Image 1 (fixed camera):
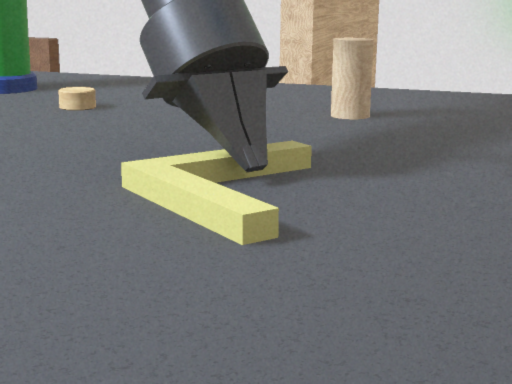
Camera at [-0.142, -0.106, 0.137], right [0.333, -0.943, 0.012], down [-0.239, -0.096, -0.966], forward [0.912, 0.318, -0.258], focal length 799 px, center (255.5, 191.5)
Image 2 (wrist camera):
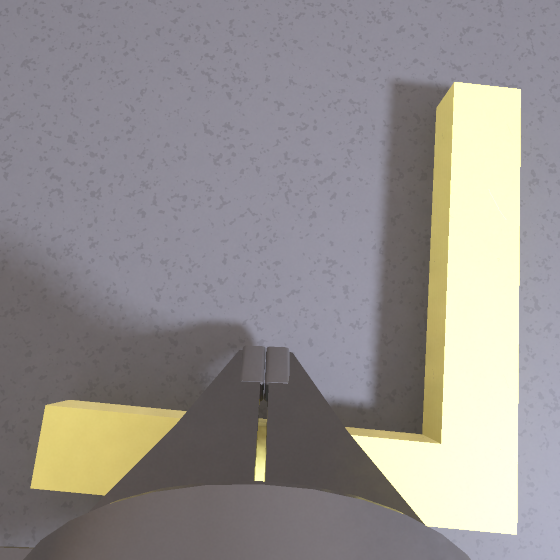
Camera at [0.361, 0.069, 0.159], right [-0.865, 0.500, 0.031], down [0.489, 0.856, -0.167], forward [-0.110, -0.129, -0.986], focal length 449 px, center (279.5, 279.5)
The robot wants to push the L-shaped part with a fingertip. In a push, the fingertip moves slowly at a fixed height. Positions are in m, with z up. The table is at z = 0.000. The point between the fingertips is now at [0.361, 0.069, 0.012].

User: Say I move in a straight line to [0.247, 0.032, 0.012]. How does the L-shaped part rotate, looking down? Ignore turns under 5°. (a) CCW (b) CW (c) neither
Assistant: b
